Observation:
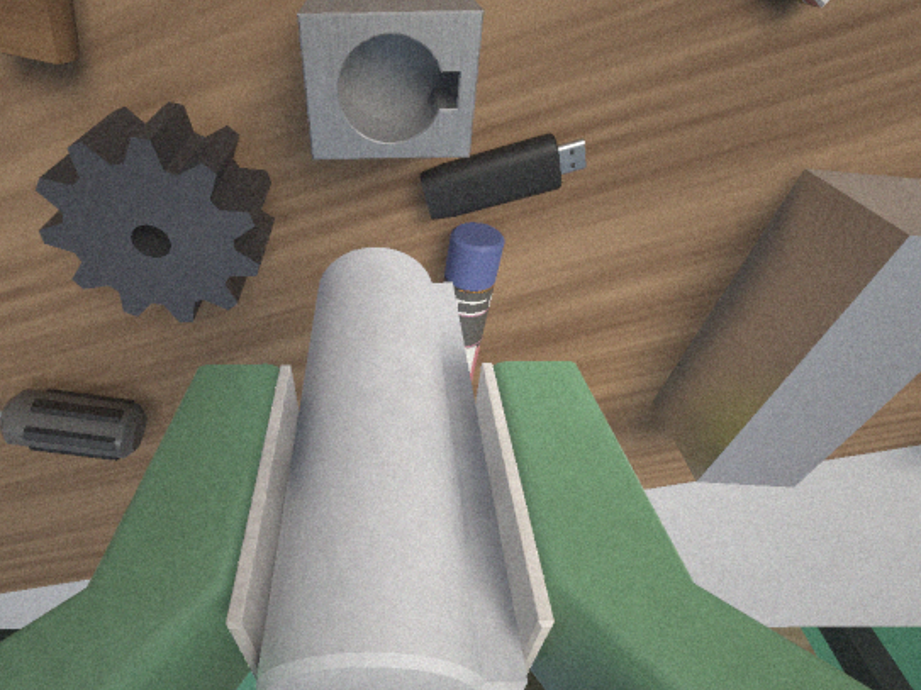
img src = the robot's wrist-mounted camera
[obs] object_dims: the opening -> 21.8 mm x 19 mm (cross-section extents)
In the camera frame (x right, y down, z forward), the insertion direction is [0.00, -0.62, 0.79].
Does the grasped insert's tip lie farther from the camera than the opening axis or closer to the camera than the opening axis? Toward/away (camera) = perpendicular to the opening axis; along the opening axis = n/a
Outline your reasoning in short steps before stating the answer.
Tip at (375, 292), opening at (390, 92)
Gap along the axis ≈ 34.9 mm
Pushed straight in, it lands at (377, 187)
Its miss has a component of 94.8 px farther from the camera
Scale that way ≈ 5.02 px/mm
Offset = 94.8 / 5.02 = 18.9 mm
=> Farther
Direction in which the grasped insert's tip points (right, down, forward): [0.00, -0.62, 0.79]
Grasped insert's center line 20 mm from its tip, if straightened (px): (374, 396)
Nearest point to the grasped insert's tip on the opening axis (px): (395, 175)
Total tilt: 0°
